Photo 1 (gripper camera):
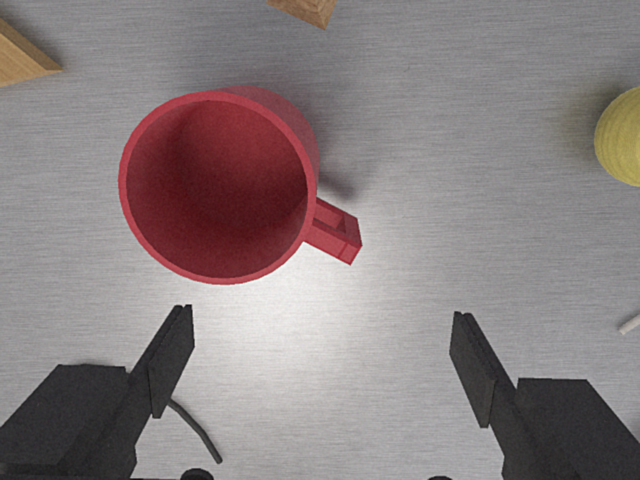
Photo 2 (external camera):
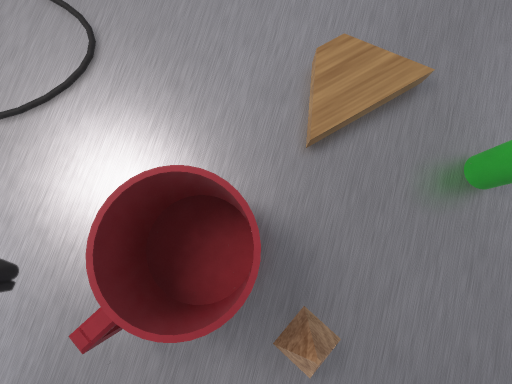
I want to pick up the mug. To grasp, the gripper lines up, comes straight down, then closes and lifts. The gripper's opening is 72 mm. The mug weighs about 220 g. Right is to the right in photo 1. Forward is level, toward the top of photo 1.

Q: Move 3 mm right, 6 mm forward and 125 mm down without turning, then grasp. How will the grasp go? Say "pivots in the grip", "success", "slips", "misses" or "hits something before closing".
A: success

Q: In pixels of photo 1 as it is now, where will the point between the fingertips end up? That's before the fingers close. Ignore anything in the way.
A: (331, 198)
